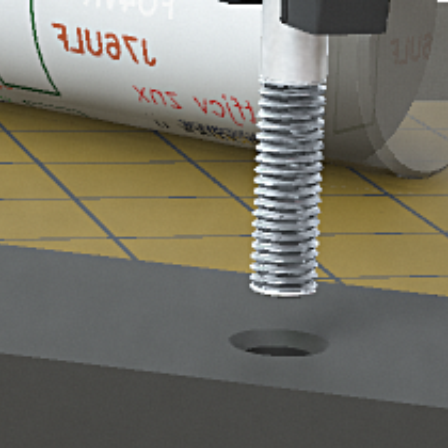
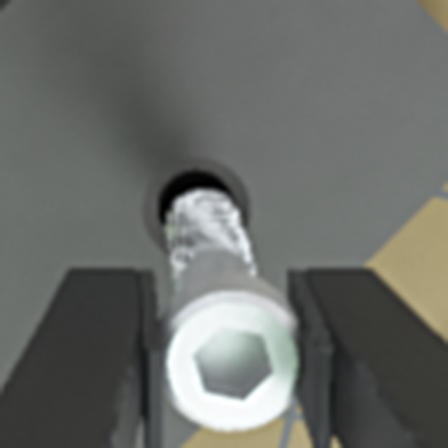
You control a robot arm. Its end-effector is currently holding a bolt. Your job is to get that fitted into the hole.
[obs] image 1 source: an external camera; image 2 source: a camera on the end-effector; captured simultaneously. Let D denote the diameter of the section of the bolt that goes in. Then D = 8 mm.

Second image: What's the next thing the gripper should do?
It's lined up and straight, so push it straight in.
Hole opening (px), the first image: (279, 342)
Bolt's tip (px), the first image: (283, 289)
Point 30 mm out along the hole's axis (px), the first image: (291, 89)
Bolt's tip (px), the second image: (202, 224)
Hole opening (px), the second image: (196, 210)
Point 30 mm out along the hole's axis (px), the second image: (212, 282)
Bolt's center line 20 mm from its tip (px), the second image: (213, 272)
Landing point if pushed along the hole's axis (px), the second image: (199, 210)
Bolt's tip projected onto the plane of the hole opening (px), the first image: (280, 343)
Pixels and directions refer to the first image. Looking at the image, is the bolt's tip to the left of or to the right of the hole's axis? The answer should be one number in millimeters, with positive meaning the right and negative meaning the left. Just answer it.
0
